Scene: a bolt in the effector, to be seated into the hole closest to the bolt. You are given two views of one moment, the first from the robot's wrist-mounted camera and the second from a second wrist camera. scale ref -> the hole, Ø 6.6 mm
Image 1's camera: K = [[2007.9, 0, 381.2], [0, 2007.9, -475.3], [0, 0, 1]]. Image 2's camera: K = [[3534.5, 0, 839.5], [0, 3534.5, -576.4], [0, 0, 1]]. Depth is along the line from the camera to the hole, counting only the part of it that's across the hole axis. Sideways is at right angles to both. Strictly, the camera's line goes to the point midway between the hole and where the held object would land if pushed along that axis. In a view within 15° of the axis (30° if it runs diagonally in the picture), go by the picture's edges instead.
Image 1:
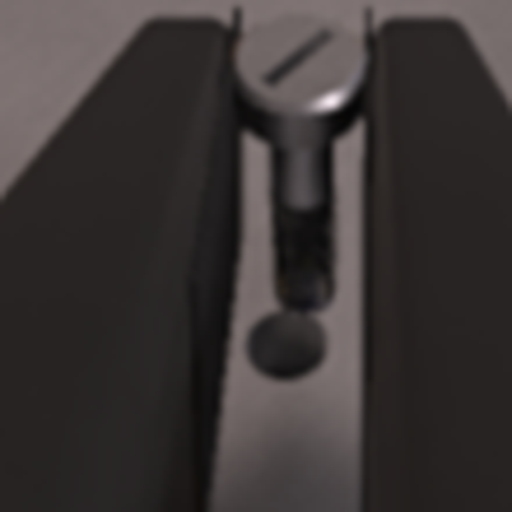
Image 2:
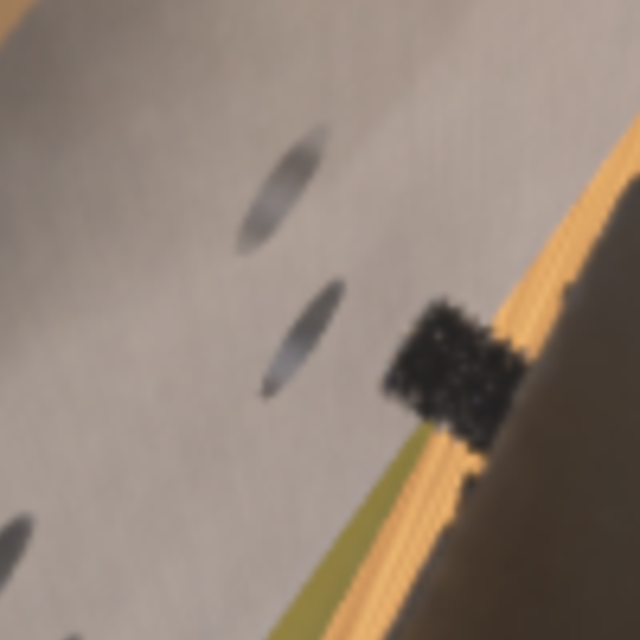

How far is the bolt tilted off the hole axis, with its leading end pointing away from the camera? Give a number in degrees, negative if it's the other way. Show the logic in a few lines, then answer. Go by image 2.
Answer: Leading end at [410, 341]
10 mm back along its center line: [609, 475]
If it were straight, that would be at [609, 475]
The difference has a component of 0.0 px further from the camera
At about 3.22 px/mm, that's 0.0 / 3.22 = 0.0 mm
Its tail end leans asin(0.0 / 10) = 0° that way
Final answer: 0
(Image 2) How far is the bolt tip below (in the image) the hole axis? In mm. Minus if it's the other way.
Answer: 2.2
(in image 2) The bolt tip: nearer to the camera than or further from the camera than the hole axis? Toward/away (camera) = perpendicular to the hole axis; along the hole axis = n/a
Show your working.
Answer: Image 2: leading end at [410, 341], hole at [282, 190]
Image 1: leading end at [305, 291], hole at [286, 344]
Let g be the gap along the axis, d the offset away from image 2's camera, and s the offset downward in image 2
s ≈ 2.2 mm
In image 2 it looks 7.9 mm out along the axis: 0.97 g + 0.25 d = 7.9
In image 1 it looks 3.7 mm out along the axis: 0.61 g + 0.68 d - 0.4 s = 3.7
Solving: g = 8.3 mm, d = -0.7 mm
Final answer: Nearer
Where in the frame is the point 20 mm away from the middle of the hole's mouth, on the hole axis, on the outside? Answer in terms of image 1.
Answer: [280, 165]
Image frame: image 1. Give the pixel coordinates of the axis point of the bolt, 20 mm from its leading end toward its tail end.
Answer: [299, 100]
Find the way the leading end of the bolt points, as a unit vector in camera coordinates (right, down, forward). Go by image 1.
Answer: [0.00, 0.86, 0.51]
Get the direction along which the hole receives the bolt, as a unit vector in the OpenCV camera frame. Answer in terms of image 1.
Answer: [0.00, 0.86, 0.51]
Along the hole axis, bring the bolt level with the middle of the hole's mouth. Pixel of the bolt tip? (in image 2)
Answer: [248, 233]
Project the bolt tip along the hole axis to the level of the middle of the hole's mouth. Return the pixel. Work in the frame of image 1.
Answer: [307, 363]
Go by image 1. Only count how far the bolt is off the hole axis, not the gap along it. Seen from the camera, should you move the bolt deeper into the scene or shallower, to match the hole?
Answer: Deeper
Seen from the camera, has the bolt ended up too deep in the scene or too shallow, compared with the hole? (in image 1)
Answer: Too shallow
